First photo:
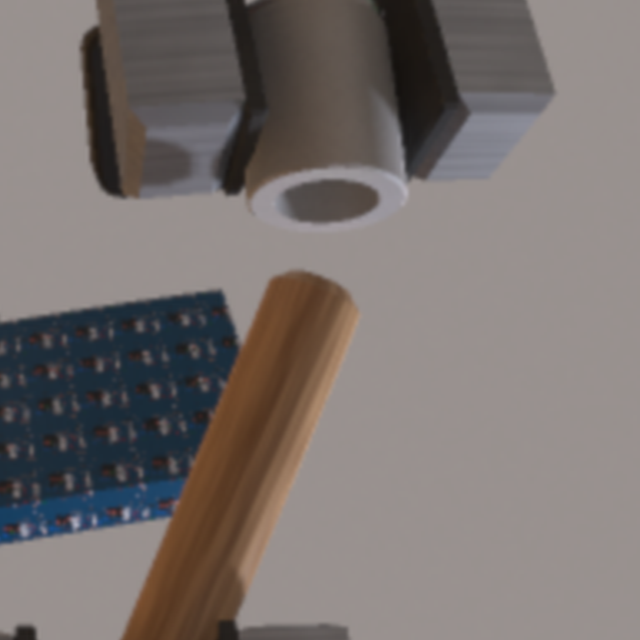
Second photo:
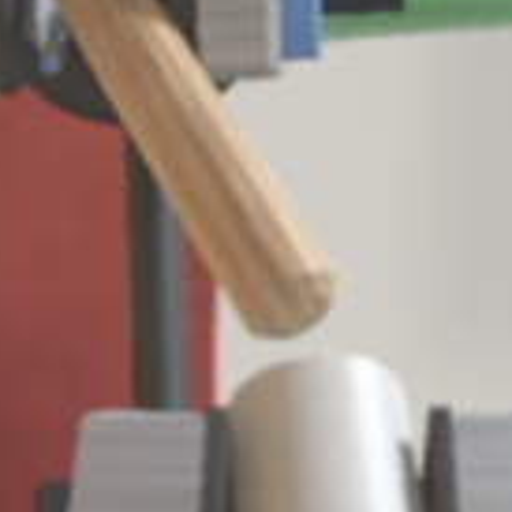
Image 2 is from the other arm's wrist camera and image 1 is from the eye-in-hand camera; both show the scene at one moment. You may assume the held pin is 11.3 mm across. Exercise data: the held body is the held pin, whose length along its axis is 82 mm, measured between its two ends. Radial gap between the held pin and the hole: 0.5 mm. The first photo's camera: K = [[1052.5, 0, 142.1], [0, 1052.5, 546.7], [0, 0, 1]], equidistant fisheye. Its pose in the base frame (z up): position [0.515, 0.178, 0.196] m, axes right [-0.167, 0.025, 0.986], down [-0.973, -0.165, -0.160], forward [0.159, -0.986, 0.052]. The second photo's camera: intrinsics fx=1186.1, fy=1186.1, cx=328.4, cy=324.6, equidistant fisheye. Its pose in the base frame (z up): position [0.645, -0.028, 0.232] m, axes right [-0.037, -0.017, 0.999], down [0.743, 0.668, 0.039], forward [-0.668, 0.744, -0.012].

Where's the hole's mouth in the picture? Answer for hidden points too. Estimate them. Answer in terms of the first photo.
[327, 202]
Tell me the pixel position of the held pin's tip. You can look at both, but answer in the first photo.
[320, 284]
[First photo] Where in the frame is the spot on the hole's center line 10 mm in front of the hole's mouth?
[333, 282]
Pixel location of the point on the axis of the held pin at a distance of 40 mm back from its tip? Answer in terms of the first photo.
[189, 603]
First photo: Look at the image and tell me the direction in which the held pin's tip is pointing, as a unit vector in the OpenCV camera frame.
[0.38, -0.92, -0.05]
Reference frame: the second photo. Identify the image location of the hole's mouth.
[315, 405]
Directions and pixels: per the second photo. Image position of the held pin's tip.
[300, 318]
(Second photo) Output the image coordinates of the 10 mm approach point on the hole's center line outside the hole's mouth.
[306, 331]
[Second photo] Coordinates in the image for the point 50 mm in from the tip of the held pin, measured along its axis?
[114, 18]
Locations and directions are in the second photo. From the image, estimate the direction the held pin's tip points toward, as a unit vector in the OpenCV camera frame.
[0.49, 0.77, -0.40]
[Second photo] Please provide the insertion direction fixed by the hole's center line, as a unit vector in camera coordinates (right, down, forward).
[0.10, 0.78, -0.62]
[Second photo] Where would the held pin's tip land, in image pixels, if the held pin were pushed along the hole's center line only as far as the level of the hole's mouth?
[308, 385]
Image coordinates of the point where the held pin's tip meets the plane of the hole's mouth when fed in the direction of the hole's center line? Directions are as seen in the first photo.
[314, 215]
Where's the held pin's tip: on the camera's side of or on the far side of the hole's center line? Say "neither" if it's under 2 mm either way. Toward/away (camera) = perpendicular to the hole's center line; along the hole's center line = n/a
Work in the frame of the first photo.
Far side
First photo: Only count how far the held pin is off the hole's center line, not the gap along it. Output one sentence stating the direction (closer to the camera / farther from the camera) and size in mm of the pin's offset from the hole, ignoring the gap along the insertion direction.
The pin is 3.5 mm farther from the camera.
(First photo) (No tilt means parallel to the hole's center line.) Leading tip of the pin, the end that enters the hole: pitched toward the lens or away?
Toward the lens
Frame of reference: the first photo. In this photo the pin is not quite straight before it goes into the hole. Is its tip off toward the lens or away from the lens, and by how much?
Toward the lens, 4°
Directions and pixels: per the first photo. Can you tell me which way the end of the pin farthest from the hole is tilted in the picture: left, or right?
Left
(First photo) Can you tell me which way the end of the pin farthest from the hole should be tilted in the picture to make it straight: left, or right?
Right
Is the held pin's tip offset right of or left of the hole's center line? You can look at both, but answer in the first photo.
Left
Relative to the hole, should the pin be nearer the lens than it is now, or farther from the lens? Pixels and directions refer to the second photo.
Farther
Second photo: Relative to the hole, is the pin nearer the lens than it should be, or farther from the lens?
Nearer
